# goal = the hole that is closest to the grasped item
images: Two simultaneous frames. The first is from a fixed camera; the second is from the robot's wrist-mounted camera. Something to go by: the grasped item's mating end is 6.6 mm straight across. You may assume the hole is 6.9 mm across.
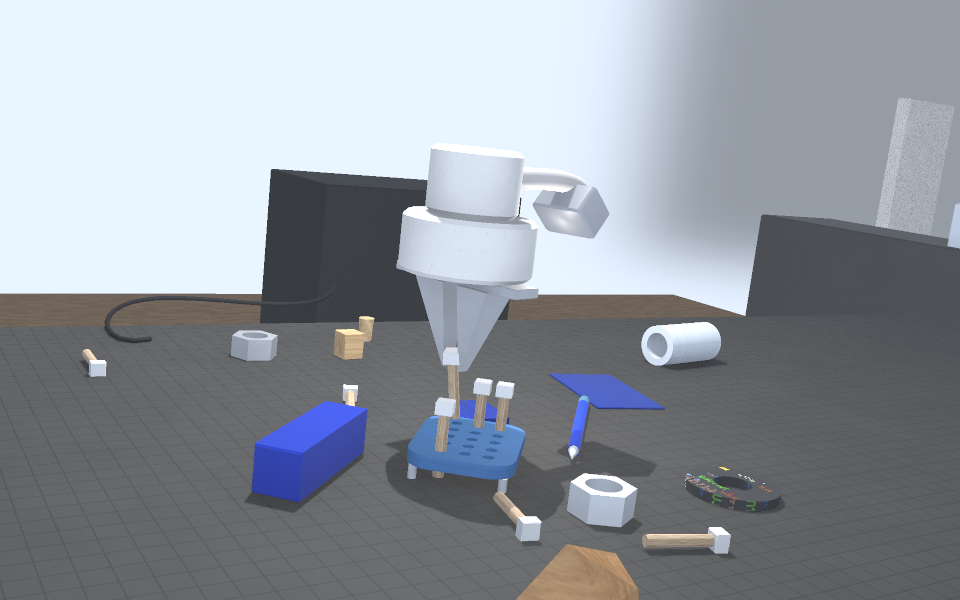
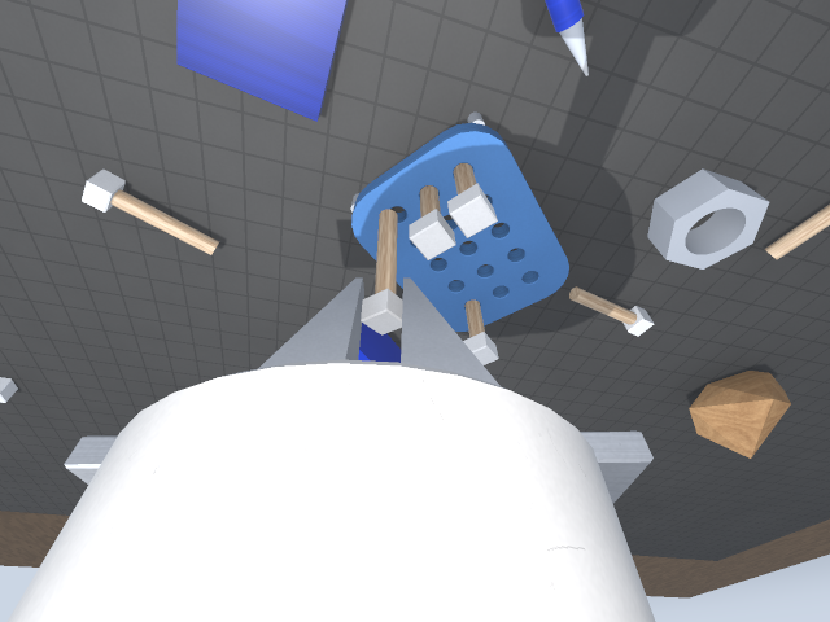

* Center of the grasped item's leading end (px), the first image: (454, 417)
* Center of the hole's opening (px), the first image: (456, 422)
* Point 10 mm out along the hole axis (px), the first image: (458, 407)
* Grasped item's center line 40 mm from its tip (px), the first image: (452, 359)
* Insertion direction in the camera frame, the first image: [-0.11, 0.98, 0.18]
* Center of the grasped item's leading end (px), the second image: (388, 216)
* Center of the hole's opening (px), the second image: (397, 215)
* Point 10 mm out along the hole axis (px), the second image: (396, 230)
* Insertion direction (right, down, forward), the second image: [-0.02, -0.68, 0.74]
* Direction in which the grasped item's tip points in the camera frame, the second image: [-0.02, -0.81, 0.58]
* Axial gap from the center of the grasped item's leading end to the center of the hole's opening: 2.7 mm
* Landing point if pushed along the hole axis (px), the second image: (388, 212)
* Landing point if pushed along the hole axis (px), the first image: (454, 421)
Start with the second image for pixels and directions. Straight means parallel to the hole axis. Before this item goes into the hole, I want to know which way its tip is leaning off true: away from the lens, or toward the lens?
Toward the lens
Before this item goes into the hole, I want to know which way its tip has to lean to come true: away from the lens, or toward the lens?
Away from the lens
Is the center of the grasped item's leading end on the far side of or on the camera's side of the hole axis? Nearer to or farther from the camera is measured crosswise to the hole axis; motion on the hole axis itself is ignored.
Camera's side
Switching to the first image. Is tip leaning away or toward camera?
away
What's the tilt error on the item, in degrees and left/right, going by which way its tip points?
7.8° right
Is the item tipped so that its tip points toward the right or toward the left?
Its tip points toward the right.
